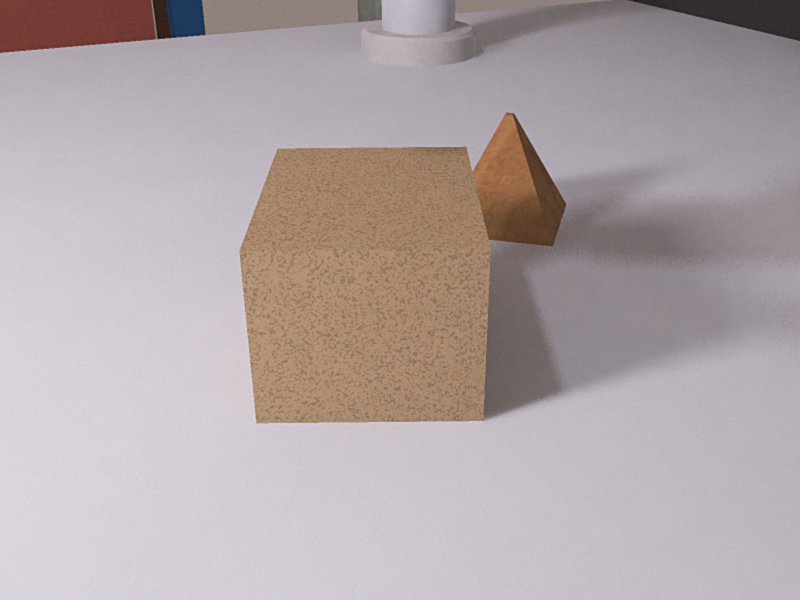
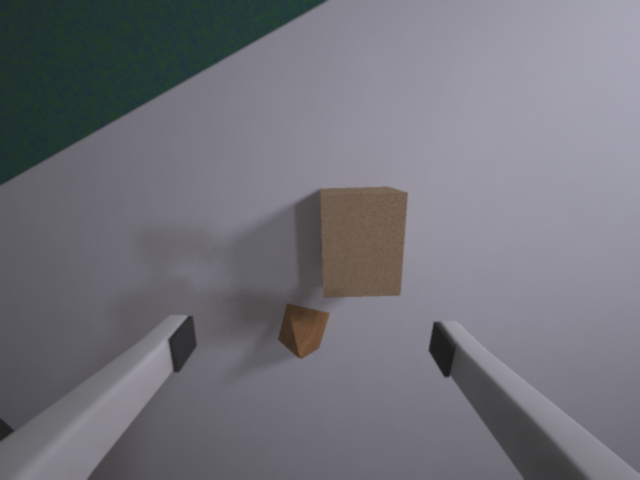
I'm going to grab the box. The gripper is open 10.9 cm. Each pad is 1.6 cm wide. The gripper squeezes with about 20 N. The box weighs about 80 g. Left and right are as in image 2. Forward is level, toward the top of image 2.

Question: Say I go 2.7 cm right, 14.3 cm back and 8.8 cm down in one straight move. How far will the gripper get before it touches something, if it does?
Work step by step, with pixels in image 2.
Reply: Path of the gripper's tip: (313, 333) to (344, 400)
Height above the table: 14.8 cm to 6.0 cm
Nothing is in the way.
Answer: All the way
